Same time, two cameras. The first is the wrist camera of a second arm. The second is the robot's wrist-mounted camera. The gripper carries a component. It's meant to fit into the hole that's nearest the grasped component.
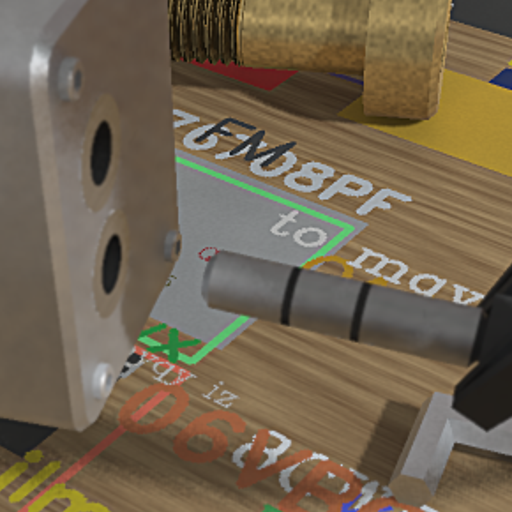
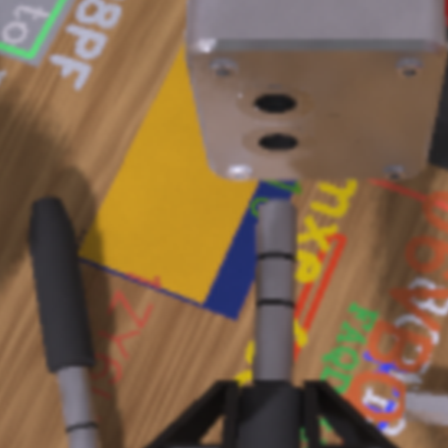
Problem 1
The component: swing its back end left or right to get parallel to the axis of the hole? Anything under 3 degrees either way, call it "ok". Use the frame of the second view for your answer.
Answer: ok
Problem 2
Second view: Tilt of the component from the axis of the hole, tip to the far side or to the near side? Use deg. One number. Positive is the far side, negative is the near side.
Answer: -4
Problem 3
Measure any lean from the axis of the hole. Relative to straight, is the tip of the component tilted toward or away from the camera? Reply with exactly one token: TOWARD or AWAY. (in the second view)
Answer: TOWARD
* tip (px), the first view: [207, 277]
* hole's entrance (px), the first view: [111, 264]
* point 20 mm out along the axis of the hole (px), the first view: [289, 290]
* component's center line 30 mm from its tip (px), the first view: [483, 340]
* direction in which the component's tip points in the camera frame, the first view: [-0.95, -0.24, 0.18]
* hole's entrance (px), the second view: [278, 142]
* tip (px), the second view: [278, 203]
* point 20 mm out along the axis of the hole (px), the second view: [276, 256]
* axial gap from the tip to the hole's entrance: 11 mm
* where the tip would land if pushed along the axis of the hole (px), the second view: [279, 142]
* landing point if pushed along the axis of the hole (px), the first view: [111, 262]
